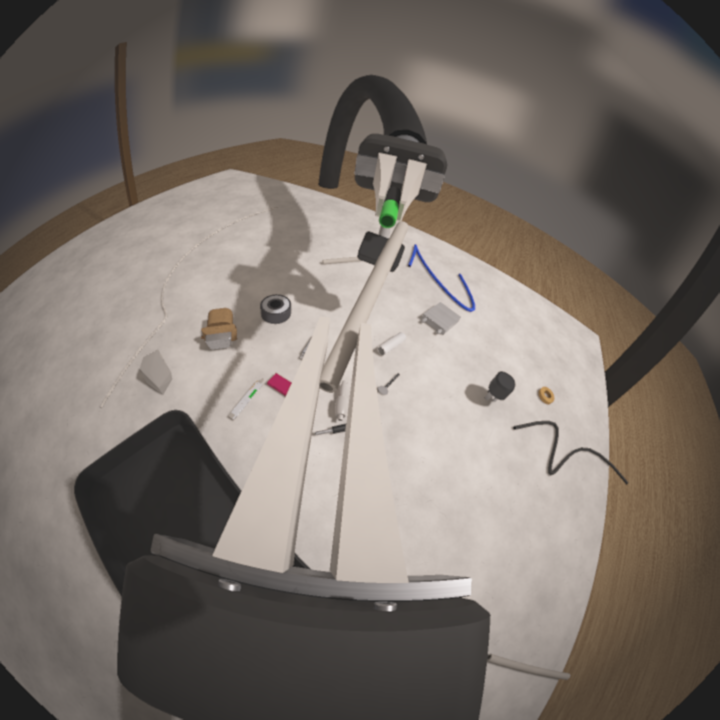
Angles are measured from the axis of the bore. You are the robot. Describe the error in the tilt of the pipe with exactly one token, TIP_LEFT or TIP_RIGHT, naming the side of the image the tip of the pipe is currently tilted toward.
TIP_RIGHT

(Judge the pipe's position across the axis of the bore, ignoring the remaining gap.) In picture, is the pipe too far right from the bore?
Yes

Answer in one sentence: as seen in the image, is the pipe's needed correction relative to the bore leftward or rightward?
Its needed correction is leftward.

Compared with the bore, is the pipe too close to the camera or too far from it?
Too far

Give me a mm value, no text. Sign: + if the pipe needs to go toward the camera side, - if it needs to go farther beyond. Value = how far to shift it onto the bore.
1.4

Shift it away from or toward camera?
Toward
